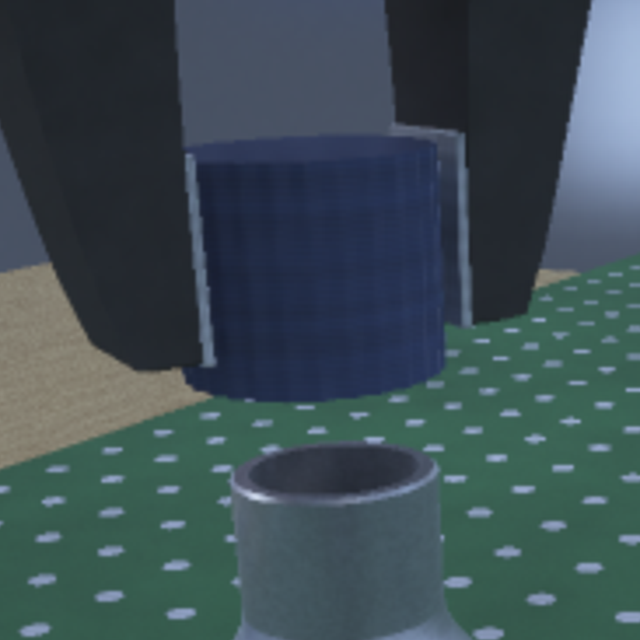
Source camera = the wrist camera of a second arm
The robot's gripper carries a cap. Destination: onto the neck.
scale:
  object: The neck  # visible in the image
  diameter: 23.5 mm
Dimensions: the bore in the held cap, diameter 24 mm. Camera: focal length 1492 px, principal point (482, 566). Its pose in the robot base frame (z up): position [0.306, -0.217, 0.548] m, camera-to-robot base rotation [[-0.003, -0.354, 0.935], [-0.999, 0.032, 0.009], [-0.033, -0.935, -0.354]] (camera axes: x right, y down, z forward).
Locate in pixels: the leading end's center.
(315, 369)

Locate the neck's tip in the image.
(334, 468)

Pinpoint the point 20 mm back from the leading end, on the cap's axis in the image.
(302, 186)

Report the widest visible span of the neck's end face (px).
200 px

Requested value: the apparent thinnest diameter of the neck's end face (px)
58 px

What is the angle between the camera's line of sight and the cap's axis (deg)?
77°

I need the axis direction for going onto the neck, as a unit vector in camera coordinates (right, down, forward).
[0.03, 0.93, 0.35]

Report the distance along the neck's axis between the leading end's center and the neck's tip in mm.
10.9 mm

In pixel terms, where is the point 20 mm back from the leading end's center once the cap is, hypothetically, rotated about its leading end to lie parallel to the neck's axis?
(302, 185)

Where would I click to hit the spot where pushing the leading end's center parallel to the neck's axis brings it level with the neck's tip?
(322, 462)

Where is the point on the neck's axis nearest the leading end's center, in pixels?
(327, 374)

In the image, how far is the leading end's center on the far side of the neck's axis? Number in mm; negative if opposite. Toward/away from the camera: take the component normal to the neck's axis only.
3.0

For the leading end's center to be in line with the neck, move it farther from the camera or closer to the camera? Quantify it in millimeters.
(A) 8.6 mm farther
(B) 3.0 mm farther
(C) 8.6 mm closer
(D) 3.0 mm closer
D

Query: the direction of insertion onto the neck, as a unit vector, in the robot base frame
[0.00, 0.00, -1.00]

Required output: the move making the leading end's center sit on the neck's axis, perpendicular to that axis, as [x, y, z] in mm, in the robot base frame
[-2.8, -1.5, 0.0]

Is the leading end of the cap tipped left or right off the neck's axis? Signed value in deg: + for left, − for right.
0

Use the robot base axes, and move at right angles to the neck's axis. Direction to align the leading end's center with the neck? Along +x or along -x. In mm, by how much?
-x, 2.8 mm
